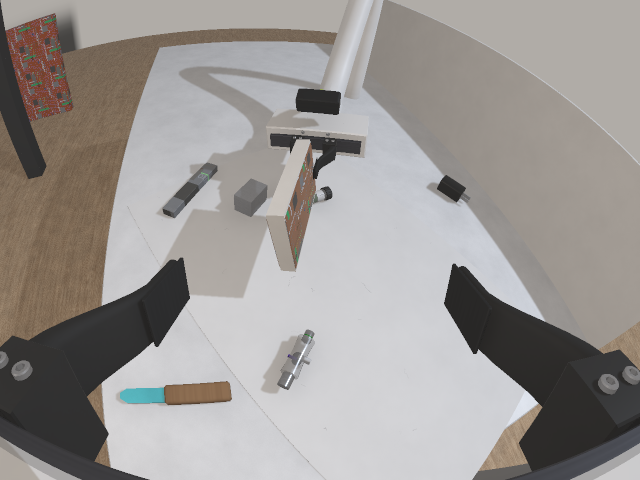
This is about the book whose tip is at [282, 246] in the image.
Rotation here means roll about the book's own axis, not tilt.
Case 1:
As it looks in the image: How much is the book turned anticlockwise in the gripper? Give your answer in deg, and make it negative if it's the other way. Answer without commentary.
6
